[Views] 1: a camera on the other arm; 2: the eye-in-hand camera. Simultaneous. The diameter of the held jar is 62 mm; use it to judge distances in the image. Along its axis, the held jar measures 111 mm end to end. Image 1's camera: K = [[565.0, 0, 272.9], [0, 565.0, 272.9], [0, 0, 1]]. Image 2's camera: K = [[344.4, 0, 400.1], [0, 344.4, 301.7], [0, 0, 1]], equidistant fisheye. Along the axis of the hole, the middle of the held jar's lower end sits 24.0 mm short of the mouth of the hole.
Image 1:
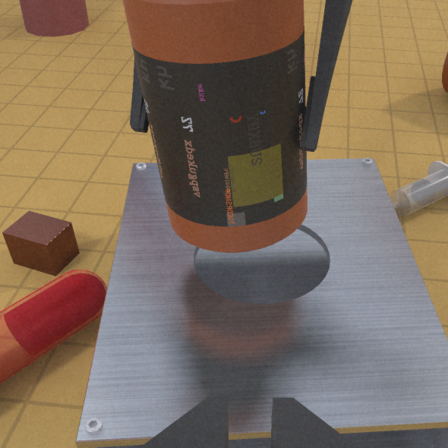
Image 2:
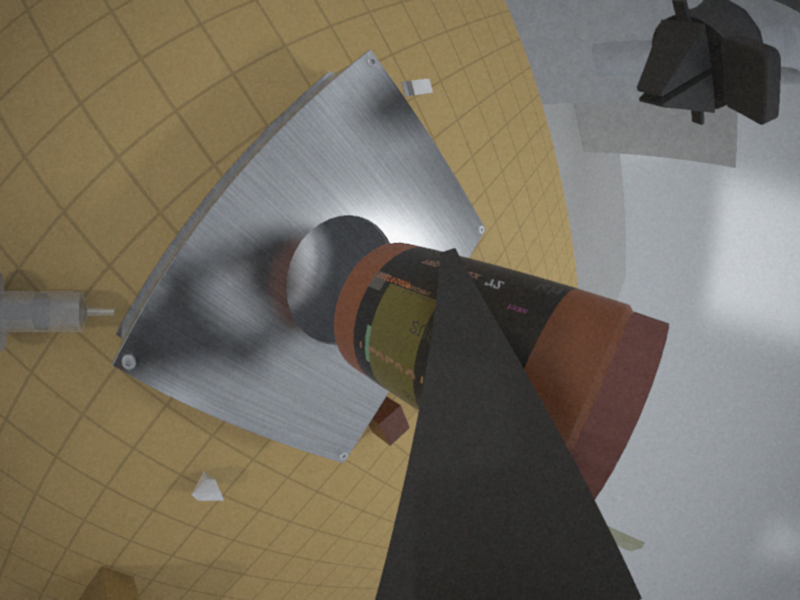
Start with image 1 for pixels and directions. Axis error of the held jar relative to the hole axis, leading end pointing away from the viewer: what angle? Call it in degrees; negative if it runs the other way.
-1.1
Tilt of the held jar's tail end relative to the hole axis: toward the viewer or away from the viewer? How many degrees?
away, 1.1°
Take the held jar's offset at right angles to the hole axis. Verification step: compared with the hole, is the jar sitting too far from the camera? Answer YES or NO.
YES
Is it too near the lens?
No
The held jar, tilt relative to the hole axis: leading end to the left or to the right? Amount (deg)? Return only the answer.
right, 4.4°
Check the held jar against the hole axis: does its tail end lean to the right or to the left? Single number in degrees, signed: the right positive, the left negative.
-4.4
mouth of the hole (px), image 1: x=262, y=255
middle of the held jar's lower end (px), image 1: x=238, y=212
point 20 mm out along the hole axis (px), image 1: x=262, y=222
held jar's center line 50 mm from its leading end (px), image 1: x=226, y=107
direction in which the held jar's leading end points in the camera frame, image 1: [0.05, 0.76, 0.65]
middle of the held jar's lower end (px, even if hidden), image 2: x=388, y=308
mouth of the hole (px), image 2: x=347, y=281
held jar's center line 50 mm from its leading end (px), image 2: x=479, y=348
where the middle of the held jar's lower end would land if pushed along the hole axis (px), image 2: x=357, y=297
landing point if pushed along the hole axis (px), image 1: x=239, y=253
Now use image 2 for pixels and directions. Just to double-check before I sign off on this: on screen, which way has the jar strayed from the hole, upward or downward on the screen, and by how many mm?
Downward, 6 mm
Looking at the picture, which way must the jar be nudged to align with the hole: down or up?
Up
